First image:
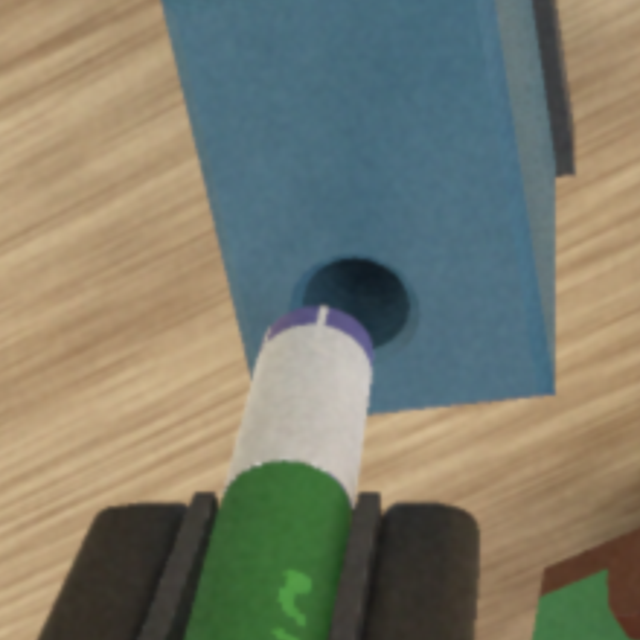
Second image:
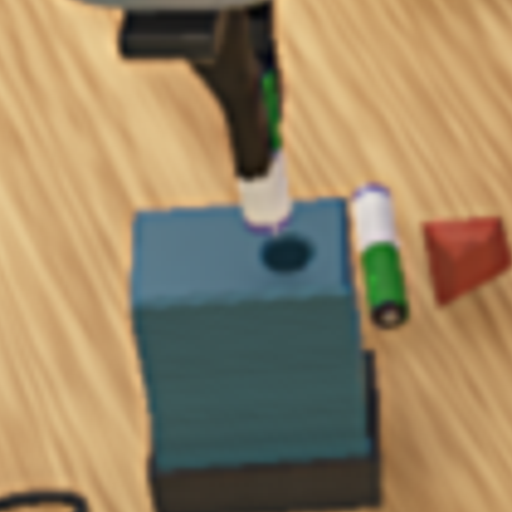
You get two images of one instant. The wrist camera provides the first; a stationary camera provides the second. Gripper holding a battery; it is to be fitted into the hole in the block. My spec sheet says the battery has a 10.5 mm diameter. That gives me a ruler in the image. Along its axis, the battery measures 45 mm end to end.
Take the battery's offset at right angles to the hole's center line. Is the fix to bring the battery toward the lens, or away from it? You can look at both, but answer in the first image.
Away from the lens, 2.5 mm.
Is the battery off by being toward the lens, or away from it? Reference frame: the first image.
Toward the lens, 2.5 mm.
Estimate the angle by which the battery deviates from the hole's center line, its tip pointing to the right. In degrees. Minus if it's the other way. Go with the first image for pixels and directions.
-2
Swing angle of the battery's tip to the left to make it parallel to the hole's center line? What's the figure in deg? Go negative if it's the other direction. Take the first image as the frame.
-2
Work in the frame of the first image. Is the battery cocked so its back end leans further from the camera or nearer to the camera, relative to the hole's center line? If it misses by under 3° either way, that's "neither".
neither
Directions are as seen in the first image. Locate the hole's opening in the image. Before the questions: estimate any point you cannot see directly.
[354, 311]
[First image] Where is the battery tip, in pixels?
[317, 352]
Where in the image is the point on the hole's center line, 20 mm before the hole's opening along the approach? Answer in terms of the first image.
[324, 436]
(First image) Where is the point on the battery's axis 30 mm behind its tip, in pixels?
[271, 590]
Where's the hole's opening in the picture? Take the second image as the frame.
[287, 252]
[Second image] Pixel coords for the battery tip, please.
[267, 220]
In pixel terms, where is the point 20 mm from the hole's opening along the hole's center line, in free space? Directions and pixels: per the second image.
[278, 188]
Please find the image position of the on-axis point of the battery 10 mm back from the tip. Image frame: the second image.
[263, 186]
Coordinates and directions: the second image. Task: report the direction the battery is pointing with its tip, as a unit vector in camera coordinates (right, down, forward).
[0.02, 0.75, 0.66]
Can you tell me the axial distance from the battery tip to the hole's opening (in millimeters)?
11.7 mm
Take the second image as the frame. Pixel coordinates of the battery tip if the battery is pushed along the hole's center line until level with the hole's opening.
[272, 257]
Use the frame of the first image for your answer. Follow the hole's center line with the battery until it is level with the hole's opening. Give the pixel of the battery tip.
[335, 285]
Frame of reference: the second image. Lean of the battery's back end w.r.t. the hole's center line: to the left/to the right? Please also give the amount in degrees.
0°
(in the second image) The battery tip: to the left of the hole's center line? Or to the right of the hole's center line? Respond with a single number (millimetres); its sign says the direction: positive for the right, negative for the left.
-3.3
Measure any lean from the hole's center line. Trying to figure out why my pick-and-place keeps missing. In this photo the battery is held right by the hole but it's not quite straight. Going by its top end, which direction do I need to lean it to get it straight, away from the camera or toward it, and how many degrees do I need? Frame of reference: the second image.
Toward the camera, 3°
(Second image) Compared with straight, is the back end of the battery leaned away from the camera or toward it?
Away from the camera
